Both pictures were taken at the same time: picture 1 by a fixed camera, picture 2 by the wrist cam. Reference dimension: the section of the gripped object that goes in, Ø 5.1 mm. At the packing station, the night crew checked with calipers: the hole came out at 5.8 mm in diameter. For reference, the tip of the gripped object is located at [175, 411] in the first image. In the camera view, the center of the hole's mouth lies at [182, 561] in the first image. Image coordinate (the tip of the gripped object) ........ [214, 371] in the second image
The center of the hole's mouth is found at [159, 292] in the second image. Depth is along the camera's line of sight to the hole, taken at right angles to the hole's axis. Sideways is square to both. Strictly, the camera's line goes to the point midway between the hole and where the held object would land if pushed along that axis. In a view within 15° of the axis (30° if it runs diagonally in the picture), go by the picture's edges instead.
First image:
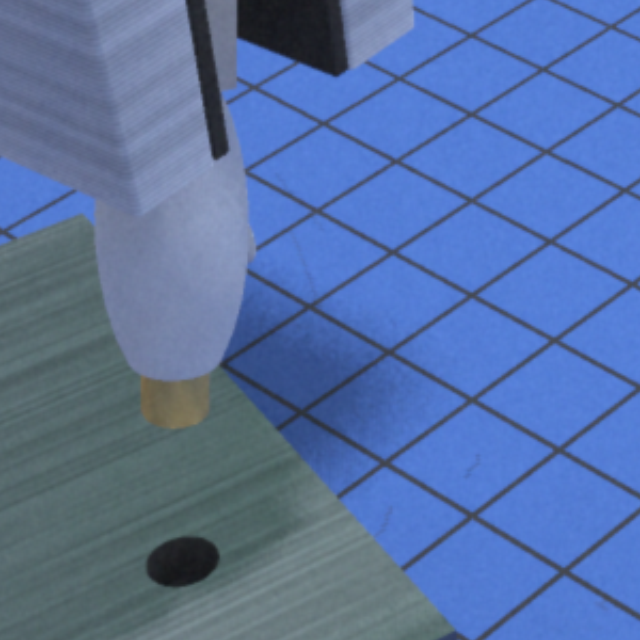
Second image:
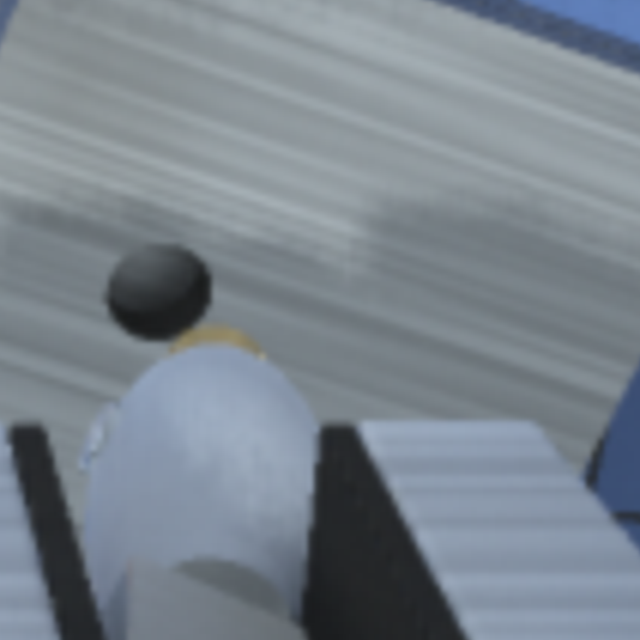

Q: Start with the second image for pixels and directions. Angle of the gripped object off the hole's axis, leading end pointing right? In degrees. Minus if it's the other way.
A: +10
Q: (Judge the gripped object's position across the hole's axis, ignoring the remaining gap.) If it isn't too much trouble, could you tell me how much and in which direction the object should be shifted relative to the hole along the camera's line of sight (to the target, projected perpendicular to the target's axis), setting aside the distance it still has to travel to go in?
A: 2.2 mm away from the camera
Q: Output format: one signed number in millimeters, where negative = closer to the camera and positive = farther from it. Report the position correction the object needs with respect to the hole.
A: 2.2
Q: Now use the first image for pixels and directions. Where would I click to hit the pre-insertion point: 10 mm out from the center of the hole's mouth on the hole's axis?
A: [164, 467]
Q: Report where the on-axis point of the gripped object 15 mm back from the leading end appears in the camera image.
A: [172, 236]
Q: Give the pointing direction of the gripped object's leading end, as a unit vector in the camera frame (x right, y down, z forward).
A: [-0.09, 0.90, 0.43]
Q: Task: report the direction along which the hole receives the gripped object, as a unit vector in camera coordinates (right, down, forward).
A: [0.00, 0.82, 0.57]
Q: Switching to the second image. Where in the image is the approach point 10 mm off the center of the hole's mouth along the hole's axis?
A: [190, 363]
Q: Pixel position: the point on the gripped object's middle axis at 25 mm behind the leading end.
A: [209, 611]
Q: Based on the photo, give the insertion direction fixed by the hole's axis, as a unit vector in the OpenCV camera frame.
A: [0.00, -0.39, 0.92]
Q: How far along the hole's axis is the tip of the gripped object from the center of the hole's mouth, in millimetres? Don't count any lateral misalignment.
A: 16.8 mm
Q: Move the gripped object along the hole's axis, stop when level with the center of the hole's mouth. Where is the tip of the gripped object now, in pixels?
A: [160, 250]
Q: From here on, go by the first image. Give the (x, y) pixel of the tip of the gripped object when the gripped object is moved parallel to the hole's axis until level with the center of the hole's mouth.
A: [206, 572]
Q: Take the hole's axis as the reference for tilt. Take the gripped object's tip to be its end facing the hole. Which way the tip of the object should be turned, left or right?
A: It should be turned to the right.
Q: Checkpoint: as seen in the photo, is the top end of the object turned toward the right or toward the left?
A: right
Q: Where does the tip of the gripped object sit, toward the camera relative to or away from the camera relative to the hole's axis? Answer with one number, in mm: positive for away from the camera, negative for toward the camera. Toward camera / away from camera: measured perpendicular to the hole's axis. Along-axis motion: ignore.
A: -1.8
